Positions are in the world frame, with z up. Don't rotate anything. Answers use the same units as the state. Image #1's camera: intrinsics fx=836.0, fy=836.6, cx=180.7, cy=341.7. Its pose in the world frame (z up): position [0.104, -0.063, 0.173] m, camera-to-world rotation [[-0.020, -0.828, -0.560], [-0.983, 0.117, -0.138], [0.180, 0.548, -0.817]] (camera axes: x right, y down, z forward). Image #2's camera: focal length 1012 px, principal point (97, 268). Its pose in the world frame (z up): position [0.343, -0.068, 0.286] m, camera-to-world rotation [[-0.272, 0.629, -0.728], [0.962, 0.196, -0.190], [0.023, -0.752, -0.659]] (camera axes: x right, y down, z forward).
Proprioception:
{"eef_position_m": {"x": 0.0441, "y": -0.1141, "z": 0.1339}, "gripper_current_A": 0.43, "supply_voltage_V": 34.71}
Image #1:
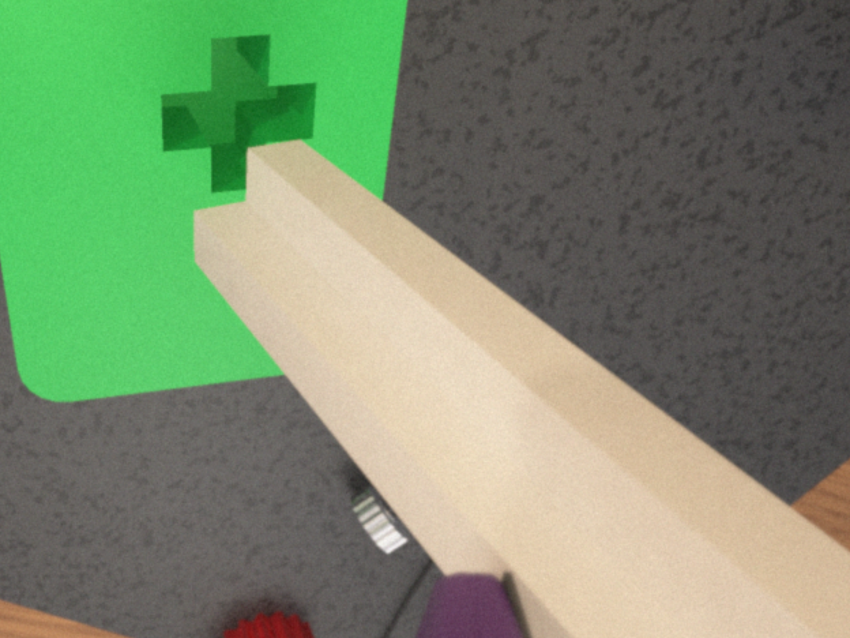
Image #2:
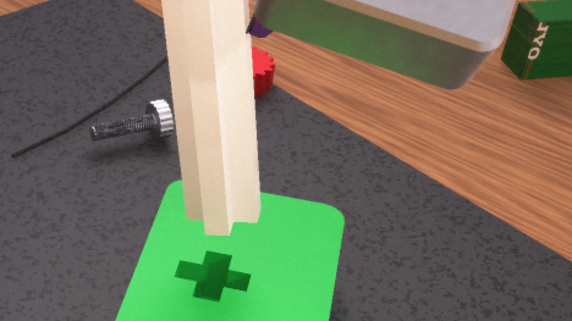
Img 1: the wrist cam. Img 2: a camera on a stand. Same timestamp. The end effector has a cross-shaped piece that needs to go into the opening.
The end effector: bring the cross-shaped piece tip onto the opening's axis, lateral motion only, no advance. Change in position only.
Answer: {"x": 0.0098, "y": -0.0001, "z": 0.0000}
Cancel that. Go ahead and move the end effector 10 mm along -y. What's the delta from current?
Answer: {"x": 0.0000, "y": -0.0100, "z": 0.0000}
